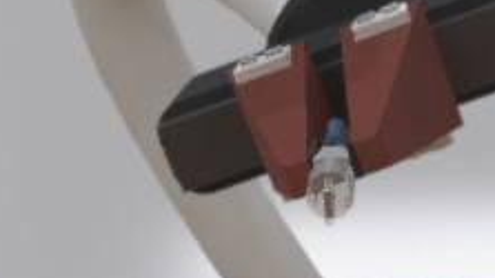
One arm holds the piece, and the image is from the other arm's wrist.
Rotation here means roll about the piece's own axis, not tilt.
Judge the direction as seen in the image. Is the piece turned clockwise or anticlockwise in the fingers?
Clockwise
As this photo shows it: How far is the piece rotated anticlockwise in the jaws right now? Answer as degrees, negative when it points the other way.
-17
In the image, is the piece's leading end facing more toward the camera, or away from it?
Toward
